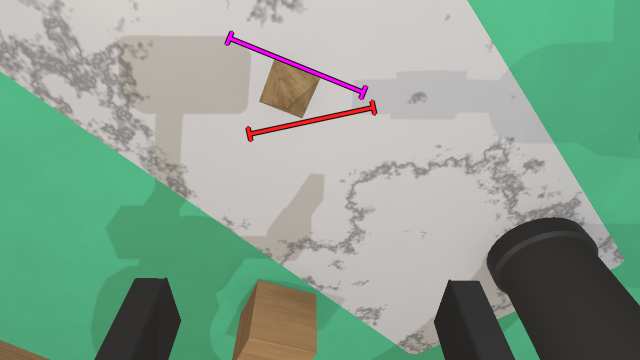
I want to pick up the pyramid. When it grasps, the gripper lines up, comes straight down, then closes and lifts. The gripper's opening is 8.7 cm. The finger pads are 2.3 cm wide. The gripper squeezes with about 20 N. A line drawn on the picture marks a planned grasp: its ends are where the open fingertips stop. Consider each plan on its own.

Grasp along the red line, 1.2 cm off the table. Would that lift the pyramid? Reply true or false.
false

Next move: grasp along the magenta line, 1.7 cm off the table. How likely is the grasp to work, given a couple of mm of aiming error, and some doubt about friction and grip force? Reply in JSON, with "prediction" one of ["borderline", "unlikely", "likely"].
{"prediction": "unlikely"}
